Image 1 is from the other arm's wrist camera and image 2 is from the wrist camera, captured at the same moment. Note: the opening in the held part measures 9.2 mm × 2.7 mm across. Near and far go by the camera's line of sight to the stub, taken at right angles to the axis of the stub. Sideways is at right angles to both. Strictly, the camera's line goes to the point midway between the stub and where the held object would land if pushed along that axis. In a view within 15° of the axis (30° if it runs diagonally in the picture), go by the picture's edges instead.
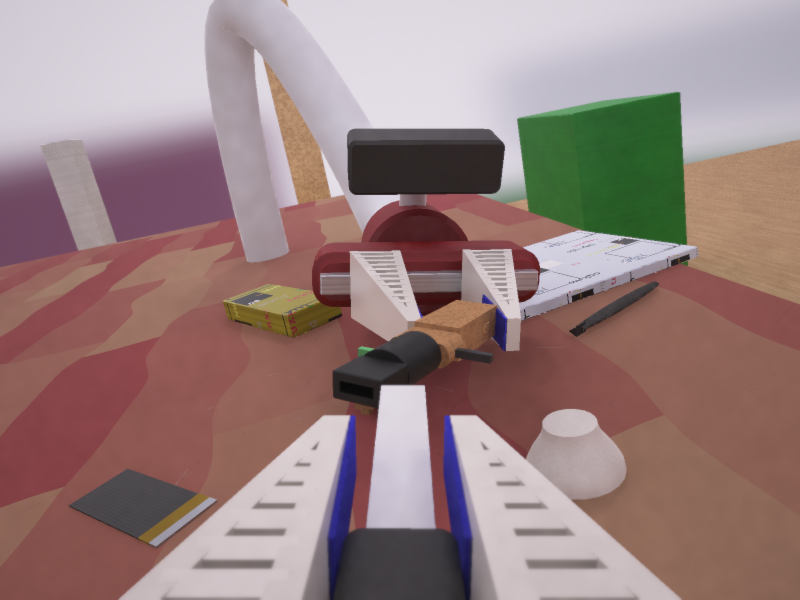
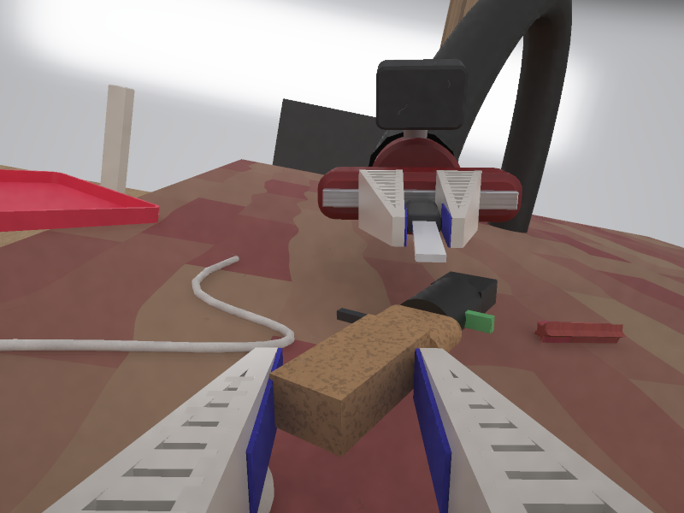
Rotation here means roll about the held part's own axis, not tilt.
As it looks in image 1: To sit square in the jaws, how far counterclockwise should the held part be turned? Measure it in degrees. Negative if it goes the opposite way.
0
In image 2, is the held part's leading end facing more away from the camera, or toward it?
Away
